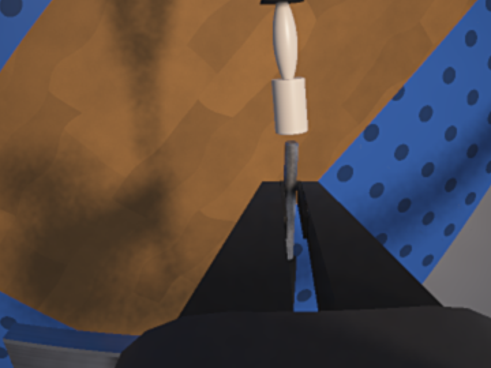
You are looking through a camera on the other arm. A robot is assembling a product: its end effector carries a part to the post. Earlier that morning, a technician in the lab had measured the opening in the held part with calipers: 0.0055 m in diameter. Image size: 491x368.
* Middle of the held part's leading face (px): (291, 131)
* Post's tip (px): (291, 141)
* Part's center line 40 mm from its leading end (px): (282, 10)
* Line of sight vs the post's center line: 70 degrees
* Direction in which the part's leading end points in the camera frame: [0.08, 0.96, 0.28]
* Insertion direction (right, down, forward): [-0.02, 0.91, 0.41]
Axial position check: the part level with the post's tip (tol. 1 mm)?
No
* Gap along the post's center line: 8.9 mm
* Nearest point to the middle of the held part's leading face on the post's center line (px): (292, 118)
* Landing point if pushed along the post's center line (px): (290, 156)
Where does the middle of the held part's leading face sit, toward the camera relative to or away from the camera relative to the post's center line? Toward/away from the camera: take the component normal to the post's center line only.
Toward
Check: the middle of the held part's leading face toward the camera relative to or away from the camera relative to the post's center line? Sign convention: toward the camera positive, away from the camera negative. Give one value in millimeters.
14.7
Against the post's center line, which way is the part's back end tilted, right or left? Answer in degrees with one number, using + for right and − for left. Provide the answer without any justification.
-6
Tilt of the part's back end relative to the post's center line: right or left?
Left
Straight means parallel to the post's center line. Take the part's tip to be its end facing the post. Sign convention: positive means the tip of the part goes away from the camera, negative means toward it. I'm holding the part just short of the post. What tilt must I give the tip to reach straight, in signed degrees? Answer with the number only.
7
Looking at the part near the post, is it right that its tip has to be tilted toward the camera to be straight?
No
